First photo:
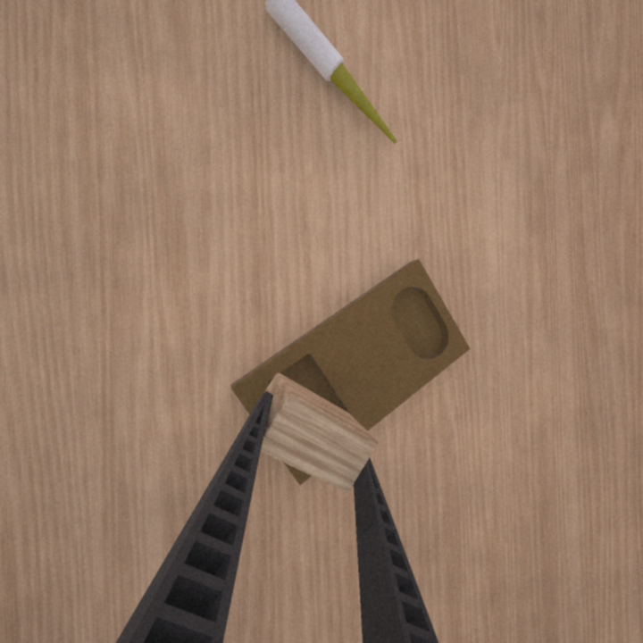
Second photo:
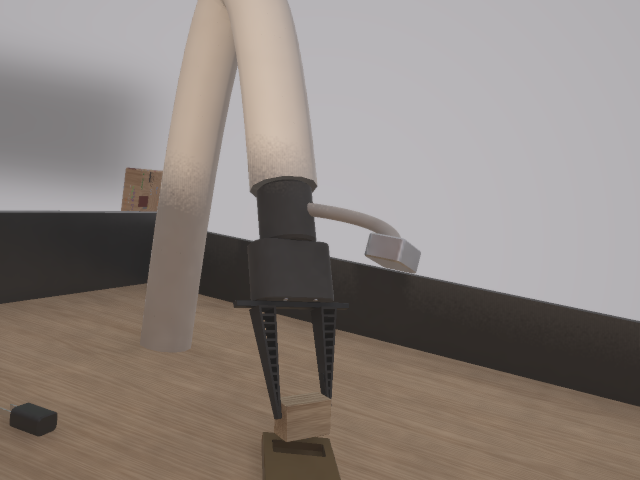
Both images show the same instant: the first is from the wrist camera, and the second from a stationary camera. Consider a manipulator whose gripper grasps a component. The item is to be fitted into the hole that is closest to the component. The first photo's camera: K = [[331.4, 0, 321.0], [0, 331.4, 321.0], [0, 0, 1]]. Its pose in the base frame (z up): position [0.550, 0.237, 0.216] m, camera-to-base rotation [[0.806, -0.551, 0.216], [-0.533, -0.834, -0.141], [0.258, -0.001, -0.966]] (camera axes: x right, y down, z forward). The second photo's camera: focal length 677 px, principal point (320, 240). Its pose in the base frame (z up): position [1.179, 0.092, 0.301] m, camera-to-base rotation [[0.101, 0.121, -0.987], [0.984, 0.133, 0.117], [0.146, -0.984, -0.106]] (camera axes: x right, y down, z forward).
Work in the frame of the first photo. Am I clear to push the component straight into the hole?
No. Swing the component's tail end 2 degrees left and 6 degrees toward the top of the picture, pivoting on its leading end. Turn it 24 degrees clockwise, as seen from its tail end. Move the component 8.8 mm right and 3.0 mm toward the top of the picture. Then slide it straight in.
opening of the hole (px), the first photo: (313, 403)
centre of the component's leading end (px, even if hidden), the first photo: (301, 415)
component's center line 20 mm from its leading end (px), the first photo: (312, 431)
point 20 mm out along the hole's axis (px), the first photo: (322, 413)
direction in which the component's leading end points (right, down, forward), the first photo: [-0.29, -0.10, 0.95]
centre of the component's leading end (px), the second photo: (302, 433)
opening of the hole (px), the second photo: (298, 448)
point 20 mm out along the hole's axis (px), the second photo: (301, 428)
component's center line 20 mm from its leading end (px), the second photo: (302, 413)
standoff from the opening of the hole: 11.0 mm
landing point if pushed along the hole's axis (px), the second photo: (300, 444)
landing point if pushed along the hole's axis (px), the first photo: (297, 410)
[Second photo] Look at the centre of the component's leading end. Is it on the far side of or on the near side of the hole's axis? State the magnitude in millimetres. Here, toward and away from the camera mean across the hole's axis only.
9.3 mm to the far side
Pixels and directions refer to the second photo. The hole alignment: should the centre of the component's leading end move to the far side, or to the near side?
near side
